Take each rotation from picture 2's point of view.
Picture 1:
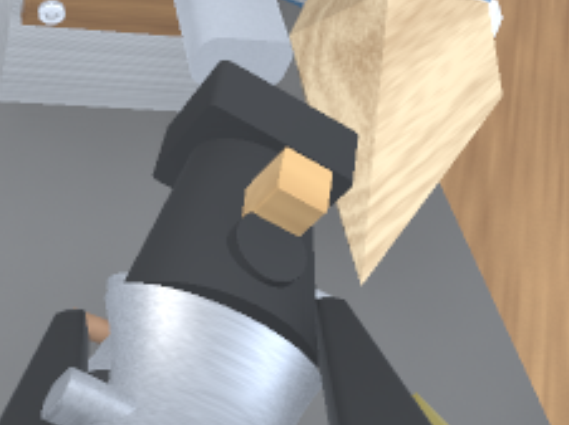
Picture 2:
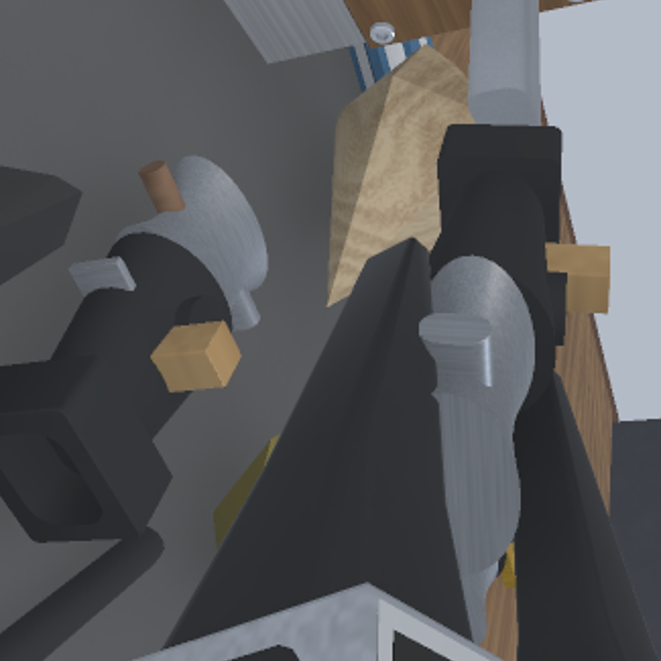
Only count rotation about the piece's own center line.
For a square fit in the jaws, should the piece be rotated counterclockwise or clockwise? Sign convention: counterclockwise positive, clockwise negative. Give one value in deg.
+31

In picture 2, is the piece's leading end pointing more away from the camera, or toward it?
away

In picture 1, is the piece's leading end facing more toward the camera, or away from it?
away

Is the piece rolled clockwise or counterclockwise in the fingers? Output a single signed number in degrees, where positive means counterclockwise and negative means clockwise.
-31
